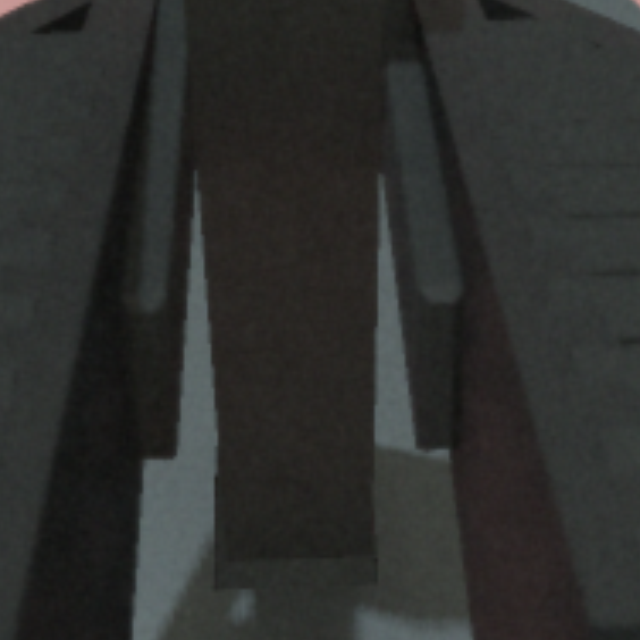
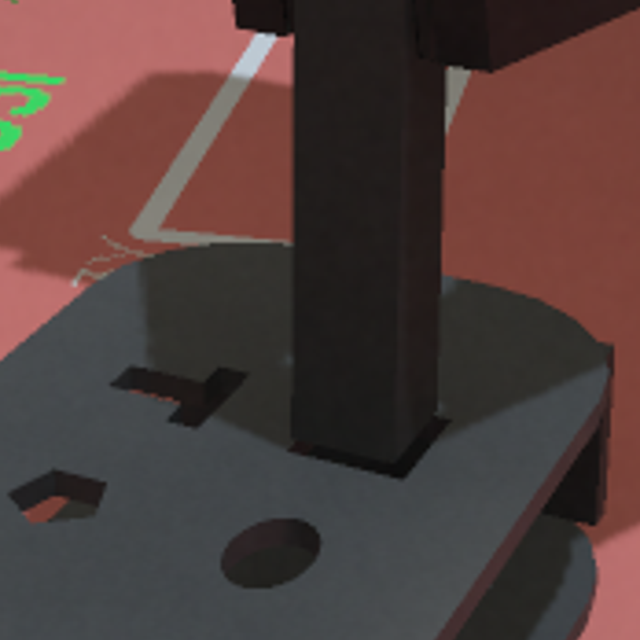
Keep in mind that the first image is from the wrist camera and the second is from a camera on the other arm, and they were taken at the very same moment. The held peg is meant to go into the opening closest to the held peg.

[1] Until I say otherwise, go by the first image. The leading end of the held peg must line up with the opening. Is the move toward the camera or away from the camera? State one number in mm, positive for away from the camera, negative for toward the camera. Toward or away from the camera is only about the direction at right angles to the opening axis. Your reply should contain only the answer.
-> -0.6
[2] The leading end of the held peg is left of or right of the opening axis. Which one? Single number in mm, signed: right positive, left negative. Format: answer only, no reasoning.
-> 0.3
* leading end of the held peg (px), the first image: (297, 494)
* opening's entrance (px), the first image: (294, 512)
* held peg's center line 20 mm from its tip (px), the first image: (292, 321)
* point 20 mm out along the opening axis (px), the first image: (288, 342)
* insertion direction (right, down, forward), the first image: [0.01, 0.78, 0.62]
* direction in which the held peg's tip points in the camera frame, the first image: [0.01, 0.78, 0.62]
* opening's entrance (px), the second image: (370, 435)
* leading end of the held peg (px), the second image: (364, 424)
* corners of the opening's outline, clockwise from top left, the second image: (338, 393), (451, 419), (403, 480), (286, 451)
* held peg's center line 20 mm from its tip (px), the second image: (368, 229)
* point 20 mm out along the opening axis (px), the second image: (373, 241)
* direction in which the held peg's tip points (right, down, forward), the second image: [-0.02, 0.94, 0.35]
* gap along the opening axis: 1.4 mm
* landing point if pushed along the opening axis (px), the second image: (364, 438)
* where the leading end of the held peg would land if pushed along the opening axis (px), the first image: (298, 504)
